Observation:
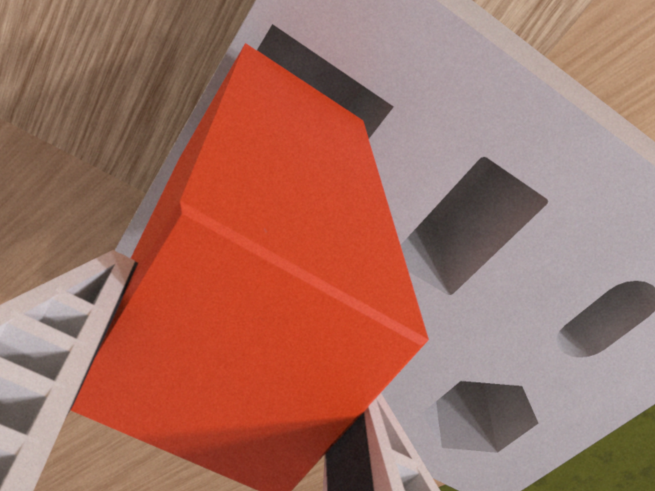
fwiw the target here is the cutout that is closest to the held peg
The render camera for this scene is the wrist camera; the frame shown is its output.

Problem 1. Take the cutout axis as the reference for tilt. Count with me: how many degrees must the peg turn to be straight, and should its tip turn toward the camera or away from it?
8 degrees, toward the camera.
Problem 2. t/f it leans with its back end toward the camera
true
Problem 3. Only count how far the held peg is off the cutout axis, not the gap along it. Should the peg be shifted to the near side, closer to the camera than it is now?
Yes
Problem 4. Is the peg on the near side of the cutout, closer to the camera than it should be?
No
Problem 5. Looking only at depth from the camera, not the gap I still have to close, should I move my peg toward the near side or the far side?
Toward the near side.
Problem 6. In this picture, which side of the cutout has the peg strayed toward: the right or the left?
It has strayed toward the left.
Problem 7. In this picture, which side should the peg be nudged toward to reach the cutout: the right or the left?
It should be nudged toward the right.
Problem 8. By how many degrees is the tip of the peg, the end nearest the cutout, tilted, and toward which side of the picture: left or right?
3° to the left
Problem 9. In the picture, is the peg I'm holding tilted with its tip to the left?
Yes
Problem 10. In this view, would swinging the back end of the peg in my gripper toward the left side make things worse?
No
